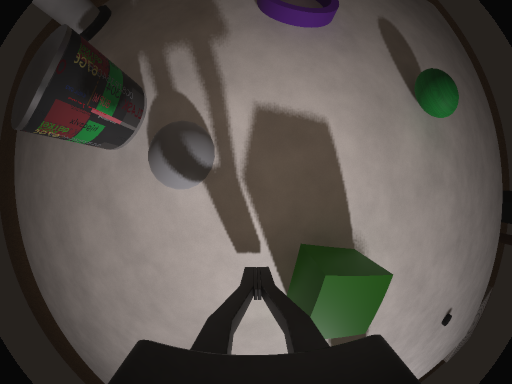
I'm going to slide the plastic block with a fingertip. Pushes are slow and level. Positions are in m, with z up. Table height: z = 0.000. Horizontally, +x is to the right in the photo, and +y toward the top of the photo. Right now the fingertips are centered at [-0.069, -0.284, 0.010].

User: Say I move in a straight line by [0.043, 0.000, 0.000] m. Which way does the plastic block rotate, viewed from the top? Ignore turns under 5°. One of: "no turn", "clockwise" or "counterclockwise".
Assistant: clockwise
